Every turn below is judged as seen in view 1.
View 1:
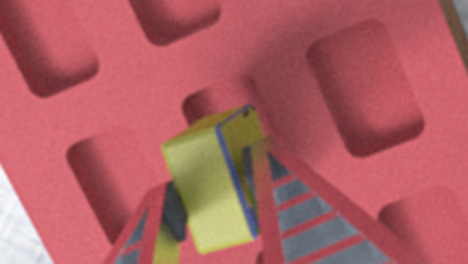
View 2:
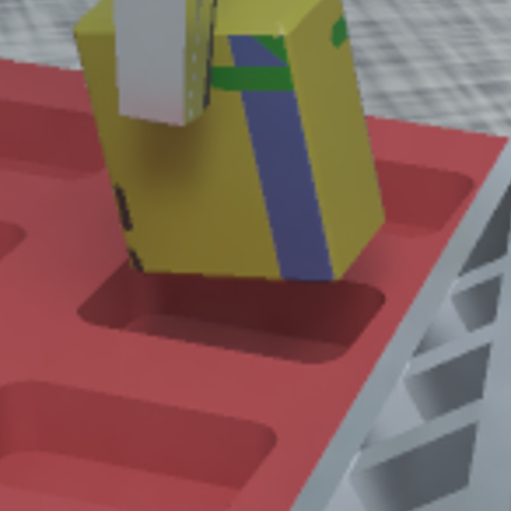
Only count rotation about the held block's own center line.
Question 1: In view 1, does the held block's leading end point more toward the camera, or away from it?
Away
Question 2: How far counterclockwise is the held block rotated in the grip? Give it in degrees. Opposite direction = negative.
-6
